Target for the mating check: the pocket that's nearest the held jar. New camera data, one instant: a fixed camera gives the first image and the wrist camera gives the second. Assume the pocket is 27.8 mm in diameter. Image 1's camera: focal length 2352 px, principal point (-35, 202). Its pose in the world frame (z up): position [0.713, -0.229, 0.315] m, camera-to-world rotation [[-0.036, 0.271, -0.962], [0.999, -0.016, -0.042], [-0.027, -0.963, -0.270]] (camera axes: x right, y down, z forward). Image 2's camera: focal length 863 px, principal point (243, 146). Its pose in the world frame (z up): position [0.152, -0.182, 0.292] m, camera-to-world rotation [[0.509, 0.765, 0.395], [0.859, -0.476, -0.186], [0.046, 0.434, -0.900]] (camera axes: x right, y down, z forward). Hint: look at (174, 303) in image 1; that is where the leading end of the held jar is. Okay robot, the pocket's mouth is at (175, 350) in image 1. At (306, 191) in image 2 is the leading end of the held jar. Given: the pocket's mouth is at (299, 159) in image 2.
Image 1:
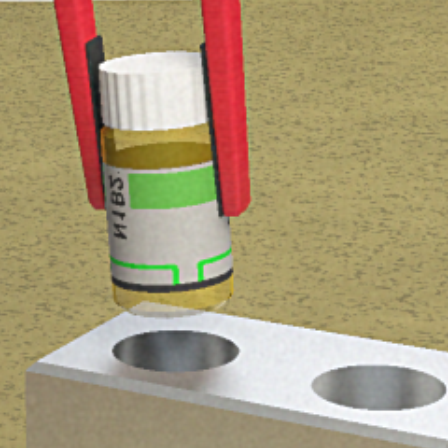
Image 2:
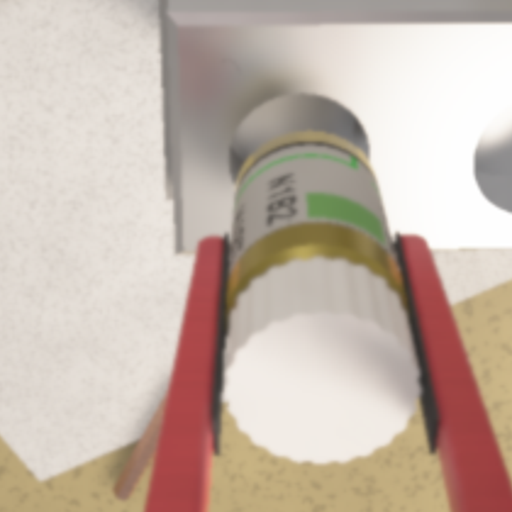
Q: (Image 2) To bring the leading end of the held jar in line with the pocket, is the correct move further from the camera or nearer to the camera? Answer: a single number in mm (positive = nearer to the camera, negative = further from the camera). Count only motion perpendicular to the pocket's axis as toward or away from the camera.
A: +0.9

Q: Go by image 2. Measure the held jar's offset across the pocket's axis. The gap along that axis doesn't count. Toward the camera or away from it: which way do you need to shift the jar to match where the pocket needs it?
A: Toward

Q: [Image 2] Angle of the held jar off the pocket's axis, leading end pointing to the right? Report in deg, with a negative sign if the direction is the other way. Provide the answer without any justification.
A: +4
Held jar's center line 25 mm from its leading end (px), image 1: (166, 191)
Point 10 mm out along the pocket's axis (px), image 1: (175, 307)
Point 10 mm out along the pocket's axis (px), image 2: (305, 183)
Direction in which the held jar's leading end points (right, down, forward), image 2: [0.03, -0.43, 0.90]
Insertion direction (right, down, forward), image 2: [-0.05, -0.43, 0.90]
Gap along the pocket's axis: 11.1 mm
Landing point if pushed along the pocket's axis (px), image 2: (300, 163)
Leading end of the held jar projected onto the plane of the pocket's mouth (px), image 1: (174, 351)
